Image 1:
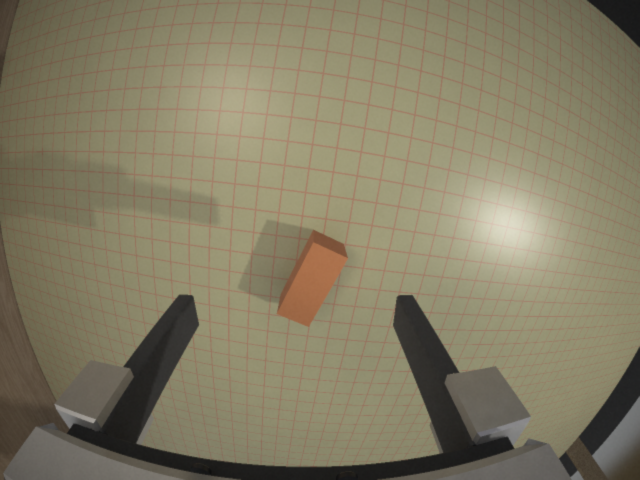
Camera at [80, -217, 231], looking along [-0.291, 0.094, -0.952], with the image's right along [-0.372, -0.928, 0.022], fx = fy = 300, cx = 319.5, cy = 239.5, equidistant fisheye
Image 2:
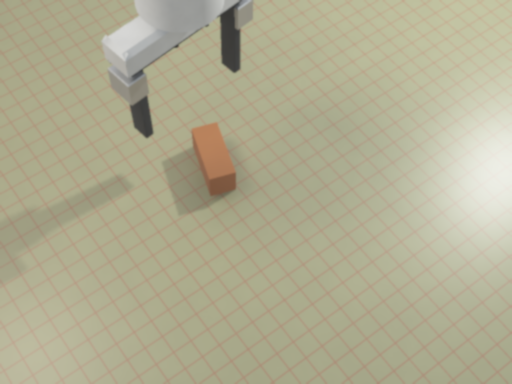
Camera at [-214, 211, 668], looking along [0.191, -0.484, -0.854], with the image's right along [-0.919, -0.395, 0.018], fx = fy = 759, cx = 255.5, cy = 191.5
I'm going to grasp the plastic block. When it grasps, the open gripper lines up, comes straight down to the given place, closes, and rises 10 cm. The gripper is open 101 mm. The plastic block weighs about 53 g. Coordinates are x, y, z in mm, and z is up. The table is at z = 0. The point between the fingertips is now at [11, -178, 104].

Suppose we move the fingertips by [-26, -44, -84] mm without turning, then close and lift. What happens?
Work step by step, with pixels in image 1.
Open fingertips: [300, 263] and [427, 261]
Their height above the table: 20 mm
Way in: a finger hits the plastic block at [298, 281].
Answer: A finger hits the plastic block on the way in.

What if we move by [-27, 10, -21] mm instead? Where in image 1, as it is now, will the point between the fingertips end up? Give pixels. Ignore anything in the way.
[299, 334]

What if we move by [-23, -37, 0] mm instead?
[378, 323]

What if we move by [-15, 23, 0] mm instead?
[265, 348]
